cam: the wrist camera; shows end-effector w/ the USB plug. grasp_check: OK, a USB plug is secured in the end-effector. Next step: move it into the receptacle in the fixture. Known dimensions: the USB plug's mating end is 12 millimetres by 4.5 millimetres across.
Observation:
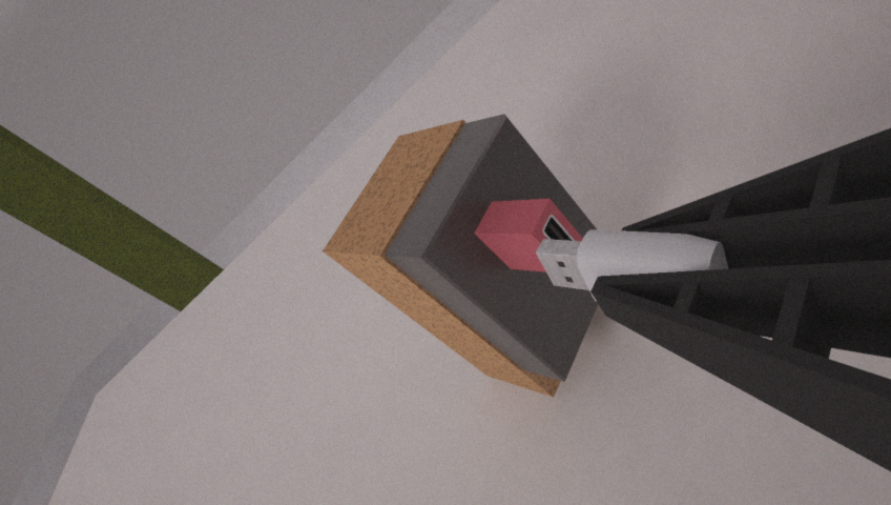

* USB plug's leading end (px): [548, 262]
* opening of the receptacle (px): [559, 237]
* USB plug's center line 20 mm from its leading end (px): [629, 270]
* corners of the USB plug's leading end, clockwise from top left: [543, 238], [560, 272], [553, 285], [534, 252]
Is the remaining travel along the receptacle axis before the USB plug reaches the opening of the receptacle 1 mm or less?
no
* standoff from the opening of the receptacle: 13 mm
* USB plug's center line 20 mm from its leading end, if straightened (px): [622, 267]
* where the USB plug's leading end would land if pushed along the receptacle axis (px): [507, 259]
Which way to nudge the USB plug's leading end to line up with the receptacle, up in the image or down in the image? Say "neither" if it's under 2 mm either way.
up
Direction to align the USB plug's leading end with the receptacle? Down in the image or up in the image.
up
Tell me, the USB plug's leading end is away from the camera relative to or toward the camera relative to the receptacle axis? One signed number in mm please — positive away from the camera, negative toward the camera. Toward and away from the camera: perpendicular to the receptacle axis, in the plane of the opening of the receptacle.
-20
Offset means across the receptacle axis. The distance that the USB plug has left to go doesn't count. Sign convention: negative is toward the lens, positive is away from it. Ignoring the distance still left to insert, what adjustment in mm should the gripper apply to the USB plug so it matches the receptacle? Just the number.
20
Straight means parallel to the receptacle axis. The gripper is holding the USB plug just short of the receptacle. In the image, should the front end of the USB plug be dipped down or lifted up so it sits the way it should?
down
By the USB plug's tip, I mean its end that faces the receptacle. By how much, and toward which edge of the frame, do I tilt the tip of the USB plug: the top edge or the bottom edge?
2° toward the bottom edge
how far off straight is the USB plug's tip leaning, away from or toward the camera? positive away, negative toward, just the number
-8°
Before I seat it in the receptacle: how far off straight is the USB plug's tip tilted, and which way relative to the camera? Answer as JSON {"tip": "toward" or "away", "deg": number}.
{"tip": "toward", "deg": 8}
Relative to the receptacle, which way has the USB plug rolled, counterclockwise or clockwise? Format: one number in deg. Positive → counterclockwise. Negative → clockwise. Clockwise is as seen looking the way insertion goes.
-9
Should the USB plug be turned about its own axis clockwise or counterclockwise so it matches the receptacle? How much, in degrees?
counterclockwise, 9 degrees
